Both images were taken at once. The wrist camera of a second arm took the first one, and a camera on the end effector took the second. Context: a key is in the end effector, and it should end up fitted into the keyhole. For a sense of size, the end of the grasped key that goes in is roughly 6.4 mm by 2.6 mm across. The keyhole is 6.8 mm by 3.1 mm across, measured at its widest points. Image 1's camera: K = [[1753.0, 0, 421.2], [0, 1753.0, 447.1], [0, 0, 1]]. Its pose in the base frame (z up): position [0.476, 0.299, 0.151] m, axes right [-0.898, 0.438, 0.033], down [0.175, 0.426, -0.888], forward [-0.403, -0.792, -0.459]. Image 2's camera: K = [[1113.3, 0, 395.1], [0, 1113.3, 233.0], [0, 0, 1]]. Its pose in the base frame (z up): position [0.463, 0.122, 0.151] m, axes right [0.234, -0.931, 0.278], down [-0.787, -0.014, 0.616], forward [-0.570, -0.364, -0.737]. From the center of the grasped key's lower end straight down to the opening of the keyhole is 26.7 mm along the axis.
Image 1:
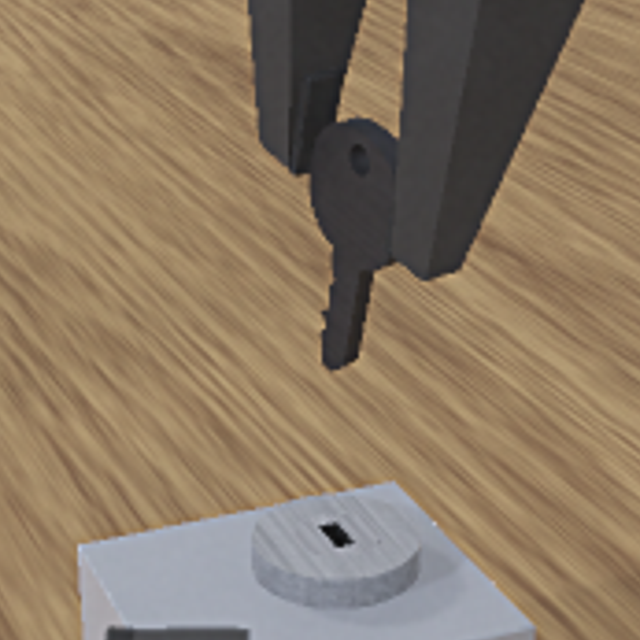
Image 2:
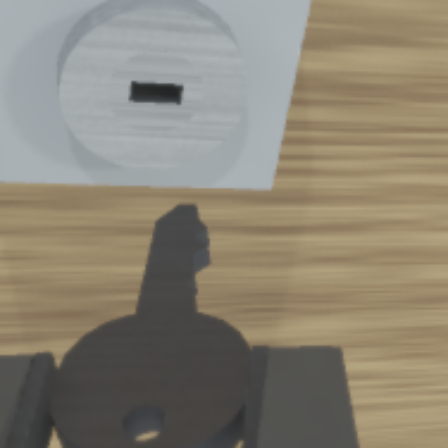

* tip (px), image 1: [333, 365]
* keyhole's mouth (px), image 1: [336, 535]
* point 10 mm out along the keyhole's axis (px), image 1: [337, 474]
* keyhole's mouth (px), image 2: [156, 92]
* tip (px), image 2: [189, 212]
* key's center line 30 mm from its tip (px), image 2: [152, 409]
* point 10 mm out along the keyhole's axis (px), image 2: [165, 134]
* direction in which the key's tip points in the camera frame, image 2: [-0.03, -0.62, 0.78]
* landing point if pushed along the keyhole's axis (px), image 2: [160, 89]
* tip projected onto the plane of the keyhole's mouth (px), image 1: [332, 534]

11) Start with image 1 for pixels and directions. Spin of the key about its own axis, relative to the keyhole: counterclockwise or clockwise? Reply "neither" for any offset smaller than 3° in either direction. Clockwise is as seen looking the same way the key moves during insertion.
counterclockwise

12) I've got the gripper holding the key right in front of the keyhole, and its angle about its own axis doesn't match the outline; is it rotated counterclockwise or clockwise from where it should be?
It's rotated 14.5° counterclockwise from where it should be.

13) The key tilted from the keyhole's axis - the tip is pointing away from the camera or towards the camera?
away

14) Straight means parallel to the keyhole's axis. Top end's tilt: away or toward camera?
toward

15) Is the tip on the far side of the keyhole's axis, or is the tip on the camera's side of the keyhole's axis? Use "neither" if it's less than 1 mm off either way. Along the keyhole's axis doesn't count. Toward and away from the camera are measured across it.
neither

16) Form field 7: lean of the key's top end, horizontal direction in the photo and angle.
Right, 7.6°

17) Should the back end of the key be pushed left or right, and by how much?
Left, 7.6°

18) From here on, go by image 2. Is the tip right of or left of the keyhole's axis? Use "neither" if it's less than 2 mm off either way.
neither

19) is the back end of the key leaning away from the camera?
no

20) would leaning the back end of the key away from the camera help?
yes
